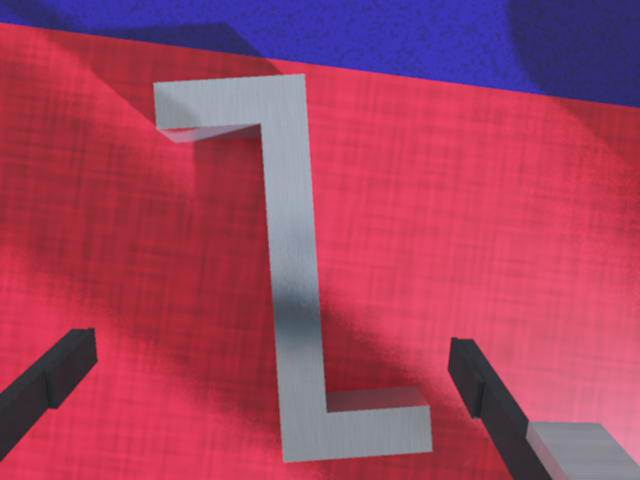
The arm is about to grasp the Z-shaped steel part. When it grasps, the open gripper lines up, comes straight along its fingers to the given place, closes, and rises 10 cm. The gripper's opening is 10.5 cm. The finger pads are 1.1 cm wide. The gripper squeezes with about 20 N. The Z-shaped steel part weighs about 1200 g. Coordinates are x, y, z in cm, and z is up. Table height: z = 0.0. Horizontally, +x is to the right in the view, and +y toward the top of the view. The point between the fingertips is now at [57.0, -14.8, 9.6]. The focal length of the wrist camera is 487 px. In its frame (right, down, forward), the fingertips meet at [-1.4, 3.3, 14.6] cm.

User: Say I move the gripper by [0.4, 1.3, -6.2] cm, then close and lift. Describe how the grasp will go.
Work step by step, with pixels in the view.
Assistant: Open fingertips: [171, 283] and [417, 289]
Their height above the table: 3.4 cm
Way in: clear.
Between the pads: nothing. They close 0.4 cm short of it.
Answer: The fingers miss it, and close on air.
